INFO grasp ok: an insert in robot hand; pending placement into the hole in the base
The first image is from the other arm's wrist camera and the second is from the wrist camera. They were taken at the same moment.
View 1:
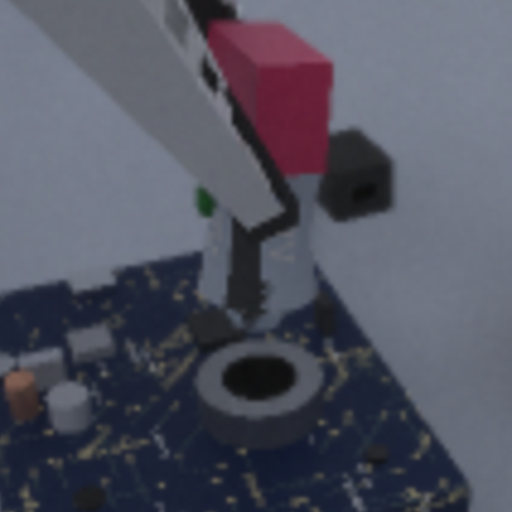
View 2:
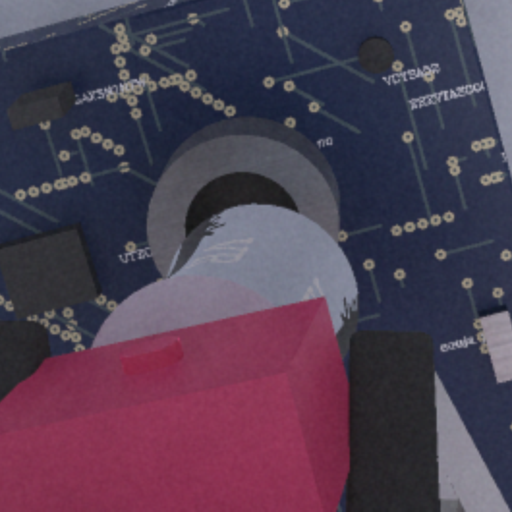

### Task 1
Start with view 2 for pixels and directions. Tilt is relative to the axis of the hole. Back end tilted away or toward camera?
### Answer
toward
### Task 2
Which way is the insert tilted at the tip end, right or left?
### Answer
Right
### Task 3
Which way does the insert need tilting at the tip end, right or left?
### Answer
Left
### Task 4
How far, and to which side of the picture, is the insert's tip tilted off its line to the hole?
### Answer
9° to the right
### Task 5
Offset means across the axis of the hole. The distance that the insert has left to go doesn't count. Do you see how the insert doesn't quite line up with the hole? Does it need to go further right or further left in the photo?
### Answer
It needs to go further left.
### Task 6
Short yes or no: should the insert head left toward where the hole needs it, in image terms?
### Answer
Yes
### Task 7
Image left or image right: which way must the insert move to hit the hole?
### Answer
Image left
